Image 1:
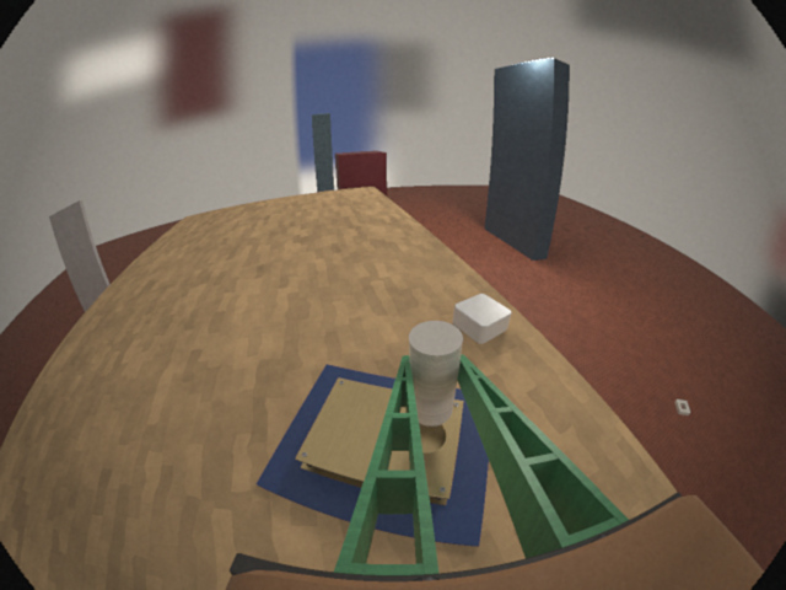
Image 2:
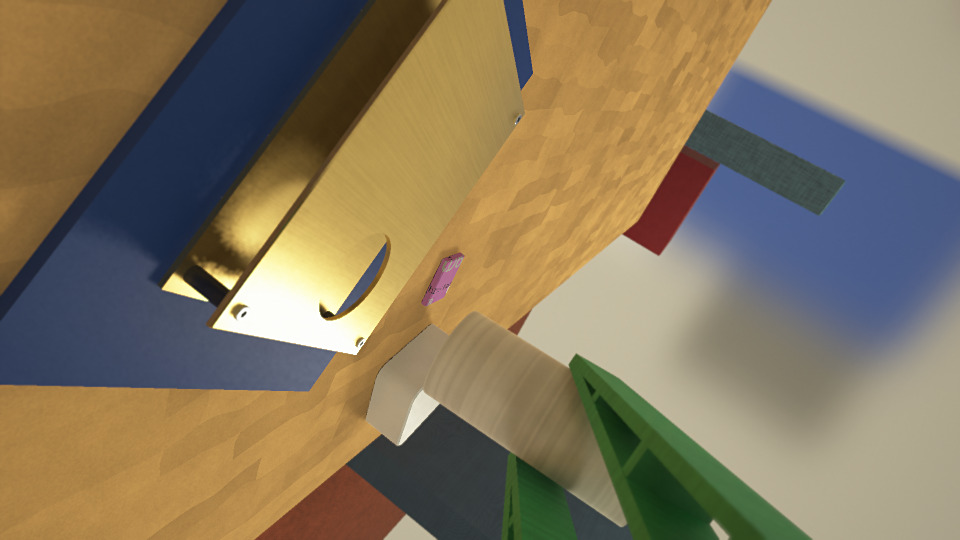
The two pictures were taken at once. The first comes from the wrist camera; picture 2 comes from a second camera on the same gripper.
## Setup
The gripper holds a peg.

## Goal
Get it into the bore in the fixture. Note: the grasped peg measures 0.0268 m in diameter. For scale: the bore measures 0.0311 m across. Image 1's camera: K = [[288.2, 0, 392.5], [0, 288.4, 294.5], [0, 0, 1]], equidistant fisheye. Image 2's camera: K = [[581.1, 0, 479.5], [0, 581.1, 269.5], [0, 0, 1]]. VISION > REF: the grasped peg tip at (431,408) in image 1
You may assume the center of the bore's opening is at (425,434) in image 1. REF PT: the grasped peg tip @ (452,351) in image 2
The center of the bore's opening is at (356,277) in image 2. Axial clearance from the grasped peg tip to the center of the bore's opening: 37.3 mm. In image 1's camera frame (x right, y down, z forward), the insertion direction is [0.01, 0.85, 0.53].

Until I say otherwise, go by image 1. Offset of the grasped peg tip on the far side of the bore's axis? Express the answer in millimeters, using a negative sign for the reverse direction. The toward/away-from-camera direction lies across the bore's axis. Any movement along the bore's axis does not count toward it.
-2

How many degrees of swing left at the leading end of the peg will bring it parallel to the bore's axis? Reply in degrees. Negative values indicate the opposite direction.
+2.4

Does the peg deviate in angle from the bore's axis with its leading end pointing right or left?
Right
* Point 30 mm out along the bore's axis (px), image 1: (428,412)
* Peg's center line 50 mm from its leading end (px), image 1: (435,352)
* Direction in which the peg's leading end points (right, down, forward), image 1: [0.05, 0.85, 0.52]
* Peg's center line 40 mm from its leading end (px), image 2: (577,433)
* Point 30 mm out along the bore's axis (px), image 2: (435,333)
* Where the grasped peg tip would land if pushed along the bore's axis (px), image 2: (351,280)
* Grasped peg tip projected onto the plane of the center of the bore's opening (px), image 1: (426,437)

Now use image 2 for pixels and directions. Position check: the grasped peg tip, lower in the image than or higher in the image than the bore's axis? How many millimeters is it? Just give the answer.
Lower, 1 mm
